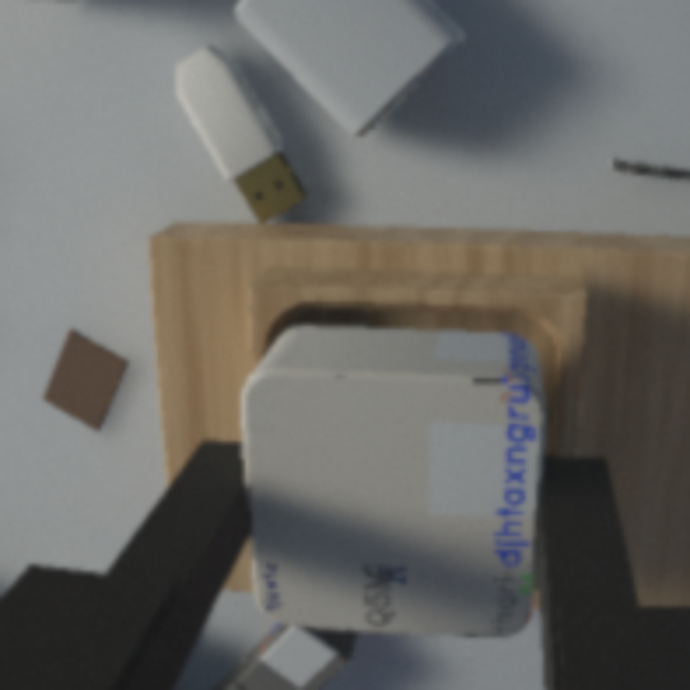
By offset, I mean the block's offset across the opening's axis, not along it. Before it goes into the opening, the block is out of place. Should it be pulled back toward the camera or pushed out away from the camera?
Pushed out

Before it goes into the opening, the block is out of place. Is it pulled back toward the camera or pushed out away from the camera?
Pulled back

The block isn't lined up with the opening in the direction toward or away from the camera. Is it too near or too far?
Too near

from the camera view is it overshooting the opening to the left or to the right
to the left

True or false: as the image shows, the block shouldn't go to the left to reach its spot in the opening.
True
